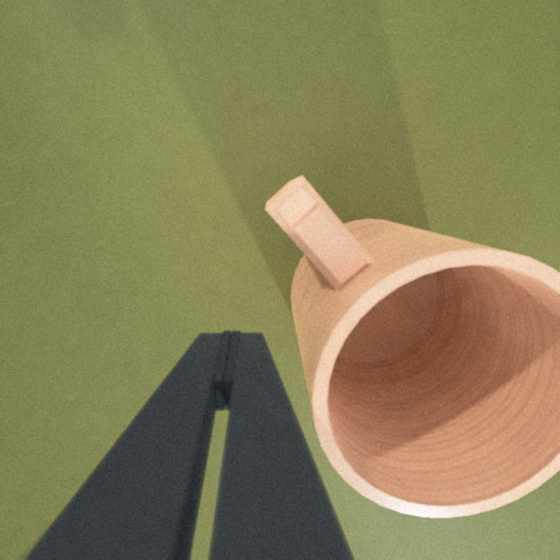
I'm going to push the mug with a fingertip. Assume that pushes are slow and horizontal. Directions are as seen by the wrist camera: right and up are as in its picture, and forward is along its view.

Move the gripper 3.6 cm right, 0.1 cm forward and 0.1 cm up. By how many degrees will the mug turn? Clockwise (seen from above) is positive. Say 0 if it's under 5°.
0

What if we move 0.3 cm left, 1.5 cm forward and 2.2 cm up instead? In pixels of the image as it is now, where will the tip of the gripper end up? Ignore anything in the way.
(228, 265)

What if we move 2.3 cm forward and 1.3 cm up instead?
(241, 293)

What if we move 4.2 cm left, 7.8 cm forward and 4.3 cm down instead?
(165, 405)

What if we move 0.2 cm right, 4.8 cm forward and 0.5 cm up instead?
(251, 310)

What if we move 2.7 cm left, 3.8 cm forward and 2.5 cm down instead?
(174, 394)

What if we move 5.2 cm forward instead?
(248, 322)

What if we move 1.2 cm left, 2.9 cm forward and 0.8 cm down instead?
(209, 353)

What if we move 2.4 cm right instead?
(319, 344)
